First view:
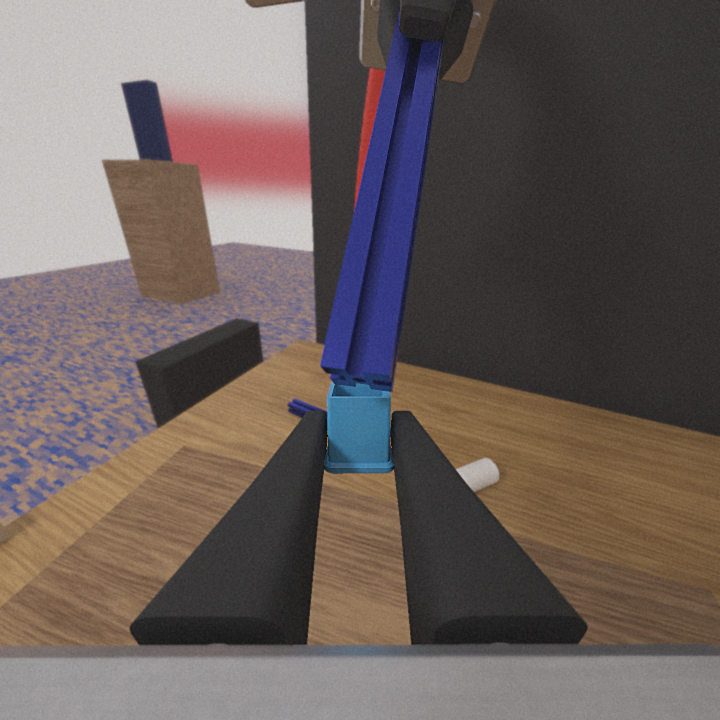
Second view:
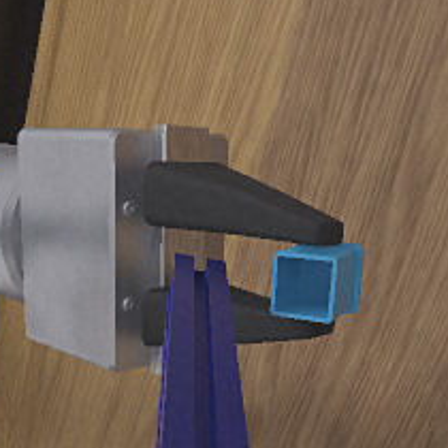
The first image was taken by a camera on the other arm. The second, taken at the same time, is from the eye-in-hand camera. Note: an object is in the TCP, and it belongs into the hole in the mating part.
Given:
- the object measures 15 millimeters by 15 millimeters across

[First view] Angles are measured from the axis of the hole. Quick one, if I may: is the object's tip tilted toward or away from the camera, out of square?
Toward
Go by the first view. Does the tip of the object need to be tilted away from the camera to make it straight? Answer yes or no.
yes
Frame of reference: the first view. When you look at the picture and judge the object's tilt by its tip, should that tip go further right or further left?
The tip should go further right.
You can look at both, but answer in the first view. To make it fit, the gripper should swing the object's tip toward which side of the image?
Right
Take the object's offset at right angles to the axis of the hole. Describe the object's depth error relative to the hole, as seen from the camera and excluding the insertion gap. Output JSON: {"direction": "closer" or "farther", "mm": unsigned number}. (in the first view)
{"direction": "closer", "mm": 29.8}
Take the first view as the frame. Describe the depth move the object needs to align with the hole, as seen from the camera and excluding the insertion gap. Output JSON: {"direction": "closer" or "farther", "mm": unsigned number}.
{"direction": "farther", "mm": 29.8}
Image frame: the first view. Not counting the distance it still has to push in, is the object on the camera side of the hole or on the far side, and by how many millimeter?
On the camera side, 29.8 mm.
